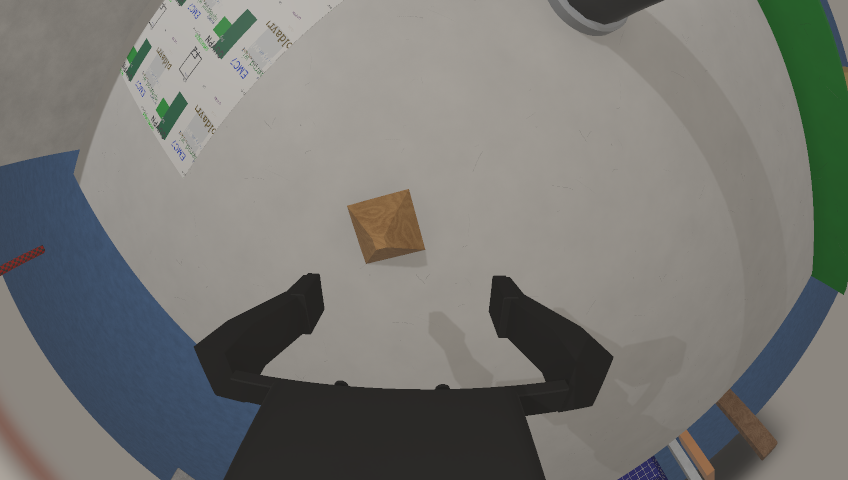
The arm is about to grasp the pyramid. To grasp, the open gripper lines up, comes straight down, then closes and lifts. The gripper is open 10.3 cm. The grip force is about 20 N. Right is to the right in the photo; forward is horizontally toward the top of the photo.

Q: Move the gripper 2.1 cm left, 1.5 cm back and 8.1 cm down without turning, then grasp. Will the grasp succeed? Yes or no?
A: No

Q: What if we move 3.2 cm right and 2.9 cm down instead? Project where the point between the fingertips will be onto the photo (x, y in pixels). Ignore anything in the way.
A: (454, 274)

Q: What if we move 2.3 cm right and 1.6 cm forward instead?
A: (444, 269)

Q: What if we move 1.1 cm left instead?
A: (386, 294)

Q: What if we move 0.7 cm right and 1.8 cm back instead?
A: (417, 320)
